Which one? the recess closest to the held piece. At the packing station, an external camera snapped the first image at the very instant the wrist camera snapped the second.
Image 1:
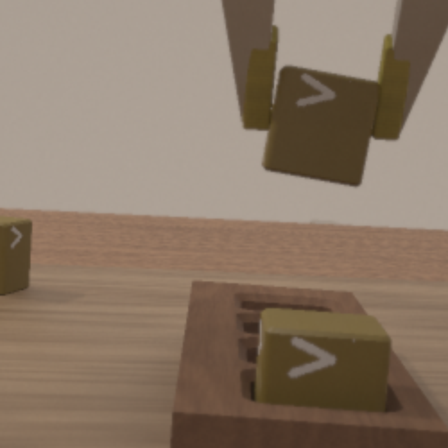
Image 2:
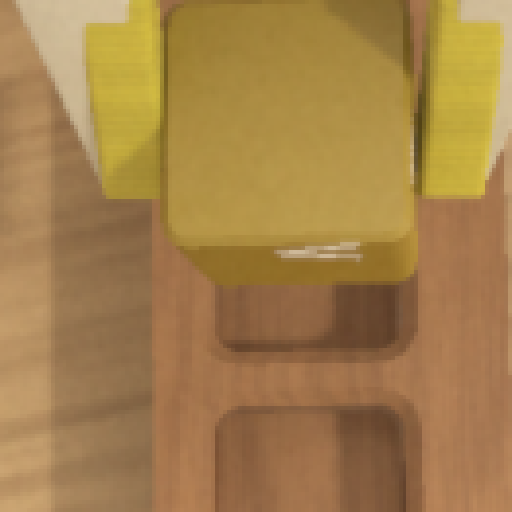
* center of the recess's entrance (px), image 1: (296, 326)
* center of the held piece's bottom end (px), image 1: (309, 177)
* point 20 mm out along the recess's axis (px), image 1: (303, 242)
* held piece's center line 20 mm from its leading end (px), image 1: (325, 91)
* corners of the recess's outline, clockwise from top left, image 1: (243, 313), (342, 320), (353, 340), (245, 331)
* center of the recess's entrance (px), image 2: (306, 254)
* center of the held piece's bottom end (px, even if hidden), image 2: (309, 179)
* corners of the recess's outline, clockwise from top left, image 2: (210, 163), (399, 159), (403, 346), (212, 350)
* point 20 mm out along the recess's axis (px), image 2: (307, 217)
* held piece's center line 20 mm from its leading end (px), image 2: (289, 128)
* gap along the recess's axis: 35.1 mm
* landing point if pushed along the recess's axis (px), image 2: (306, 251)
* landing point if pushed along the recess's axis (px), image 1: (296, 326)
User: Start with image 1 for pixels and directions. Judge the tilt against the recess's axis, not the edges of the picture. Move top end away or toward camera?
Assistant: toward
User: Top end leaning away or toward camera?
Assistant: away
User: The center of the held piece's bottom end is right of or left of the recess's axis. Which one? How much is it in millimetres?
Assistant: 0.0 mm
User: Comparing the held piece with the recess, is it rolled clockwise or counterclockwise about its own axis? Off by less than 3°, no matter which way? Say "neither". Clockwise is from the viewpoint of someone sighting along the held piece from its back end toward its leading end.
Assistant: neither
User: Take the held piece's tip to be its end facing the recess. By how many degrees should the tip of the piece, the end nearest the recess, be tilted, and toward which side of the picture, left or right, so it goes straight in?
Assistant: 6° to the right
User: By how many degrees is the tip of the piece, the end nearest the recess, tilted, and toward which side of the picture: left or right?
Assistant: 6° to the left
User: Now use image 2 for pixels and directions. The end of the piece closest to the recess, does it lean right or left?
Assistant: It leans right.
